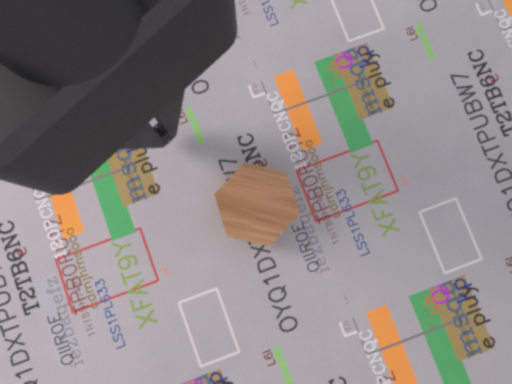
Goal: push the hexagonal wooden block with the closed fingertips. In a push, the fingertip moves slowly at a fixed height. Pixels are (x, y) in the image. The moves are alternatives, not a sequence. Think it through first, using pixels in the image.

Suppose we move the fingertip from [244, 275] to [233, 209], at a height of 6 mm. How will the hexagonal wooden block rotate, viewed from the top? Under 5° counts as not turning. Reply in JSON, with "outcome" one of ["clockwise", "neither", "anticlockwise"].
Center of mass: [257, 204]
Looking along the push, its line passes 15 mm left of the center of mass.
Pushing on the left turns it clockwise.
Answer: {"outcome": "clockwise"}

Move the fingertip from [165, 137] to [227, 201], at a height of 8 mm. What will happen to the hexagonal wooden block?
Center of mass: [257, 204]
Looking along the push, its line passes 12 mm right of the center of mass.
Pushing on the right turns it counterclockwise.
Answer: It slides, and turns counterclockwise by about 10° (seen from above).
